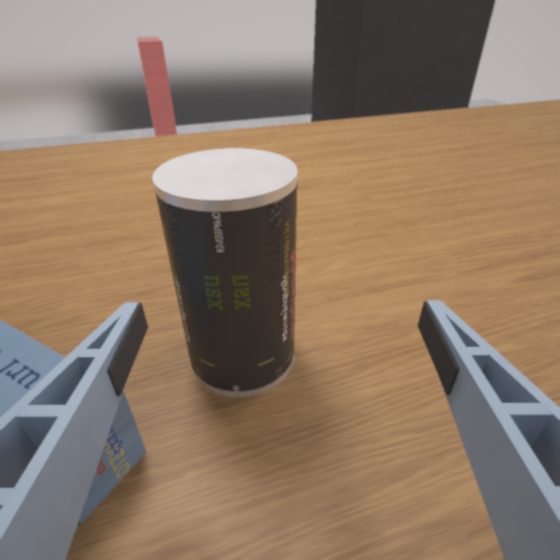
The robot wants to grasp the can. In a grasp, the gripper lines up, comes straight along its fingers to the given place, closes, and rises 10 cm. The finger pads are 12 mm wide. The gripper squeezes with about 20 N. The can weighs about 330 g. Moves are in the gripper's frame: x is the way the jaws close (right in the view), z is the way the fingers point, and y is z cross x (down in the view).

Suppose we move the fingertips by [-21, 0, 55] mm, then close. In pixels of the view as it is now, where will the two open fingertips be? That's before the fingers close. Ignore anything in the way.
[135, 242] and [346, 240]

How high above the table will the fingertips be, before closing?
89 mm

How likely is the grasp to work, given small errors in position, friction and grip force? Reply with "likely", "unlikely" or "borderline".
likely
